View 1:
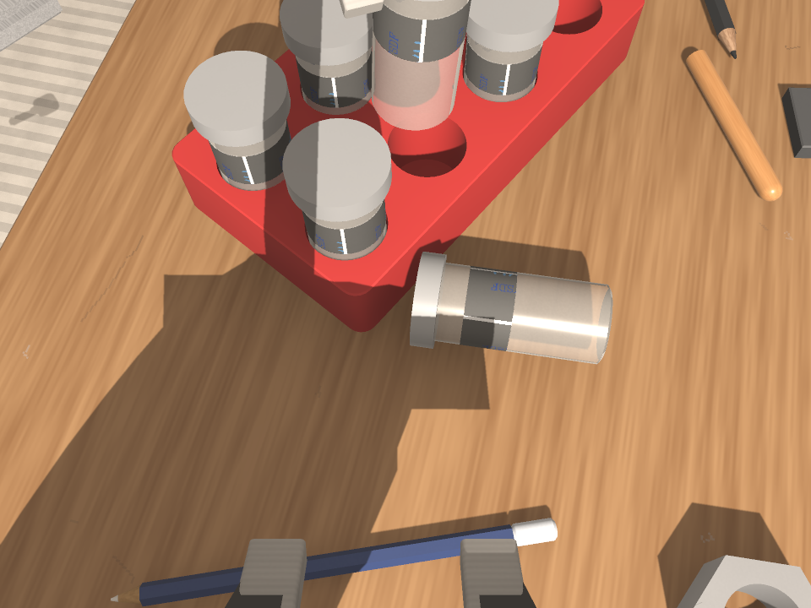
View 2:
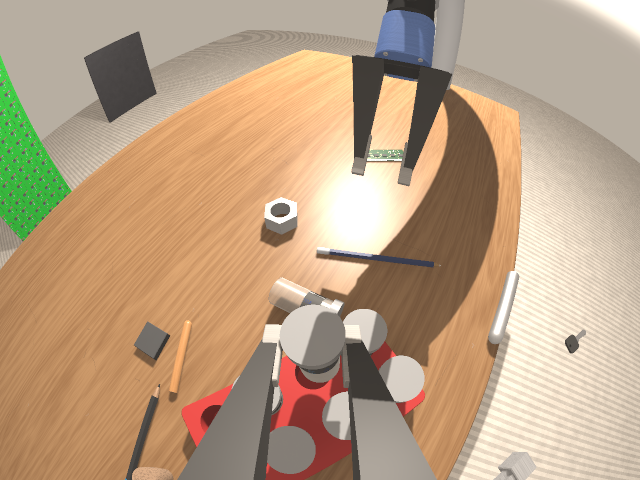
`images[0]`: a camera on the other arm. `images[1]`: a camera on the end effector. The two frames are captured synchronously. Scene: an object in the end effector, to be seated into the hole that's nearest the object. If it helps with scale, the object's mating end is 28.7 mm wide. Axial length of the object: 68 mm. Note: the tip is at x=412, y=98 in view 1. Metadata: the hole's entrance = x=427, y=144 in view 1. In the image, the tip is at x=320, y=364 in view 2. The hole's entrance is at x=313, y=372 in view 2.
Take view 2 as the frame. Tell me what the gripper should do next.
Tilt the object's rear end 3 degrees to the right, pivoting on its tip. Shift the object 6 mm to the left and 1 mm toward the bottom of the picture. Then push it straight in.
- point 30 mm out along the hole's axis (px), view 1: x=428, y=90
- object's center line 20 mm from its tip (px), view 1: x=416, y=57
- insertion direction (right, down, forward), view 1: [0.01, 0.44, 0.90]
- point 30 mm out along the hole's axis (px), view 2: x=312, y=364
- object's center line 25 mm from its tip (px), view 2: x=317, y=355
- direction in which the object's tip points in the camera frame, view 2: [0.06, 0.62, 0.78]
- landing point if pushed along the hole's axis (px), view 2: x=320, y=371
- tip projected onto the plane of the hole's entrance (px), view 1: x=413, y=149
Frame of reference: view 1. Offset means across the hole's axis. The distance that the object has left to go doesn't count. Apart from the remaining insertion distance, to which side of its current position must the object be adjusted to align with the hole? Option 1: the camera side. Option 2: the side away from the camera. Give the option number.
2
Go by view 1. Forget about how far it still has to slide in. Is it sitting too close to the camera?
Yes
